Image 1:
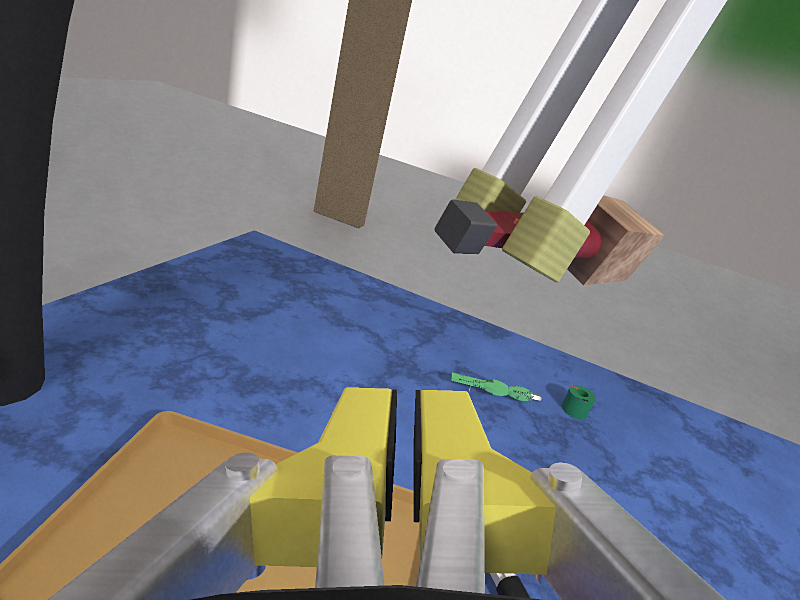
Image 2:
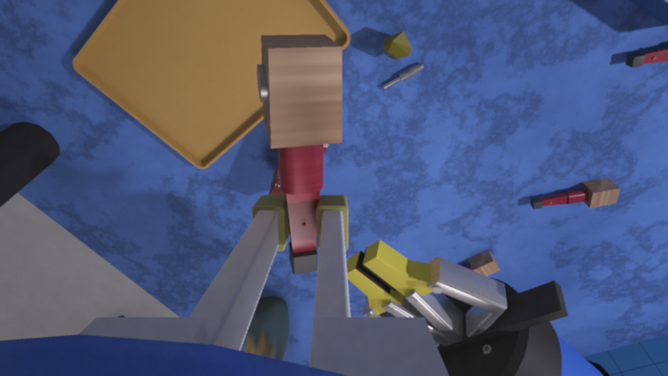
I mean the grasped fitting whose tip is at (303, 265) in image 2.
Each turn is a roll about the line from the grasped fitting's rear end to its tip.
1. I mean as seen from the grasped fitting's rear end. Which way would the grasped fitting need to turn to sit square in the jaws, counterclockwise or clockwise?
clockwise
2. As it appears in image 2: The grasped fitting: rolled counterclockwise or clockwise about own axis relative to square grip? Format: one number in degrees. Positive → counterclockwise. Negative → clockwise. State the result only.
+14.7
